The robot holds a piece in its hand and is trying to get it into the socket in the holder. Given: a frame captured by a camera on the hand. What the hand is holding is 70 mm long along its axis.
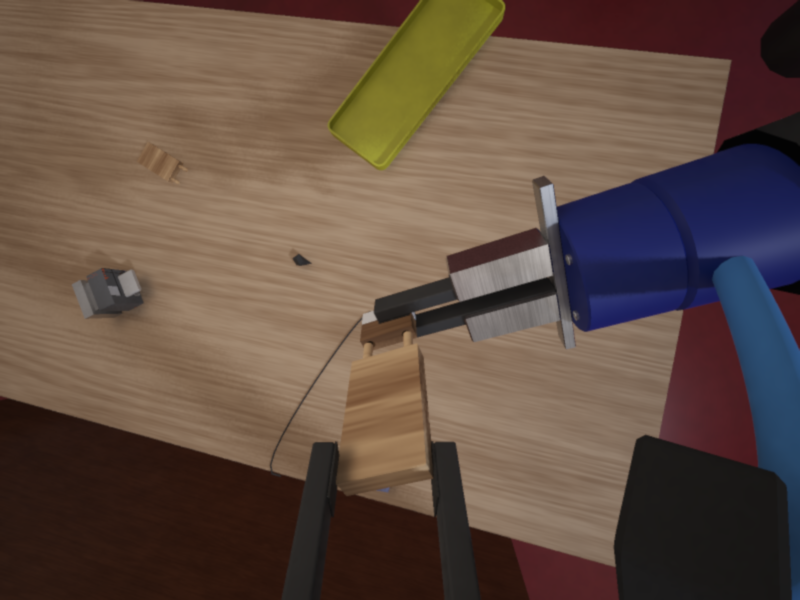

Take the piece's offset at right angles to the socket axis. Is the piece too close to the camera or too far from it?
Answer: Too close
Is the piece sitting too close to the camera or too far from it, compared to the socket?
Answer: Too close
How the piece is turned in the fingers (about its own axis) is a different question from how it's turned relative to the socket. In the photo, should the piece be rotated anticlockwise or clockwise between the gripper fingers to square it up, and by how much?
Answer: It should be rotated 21° clockwise between the fingers.
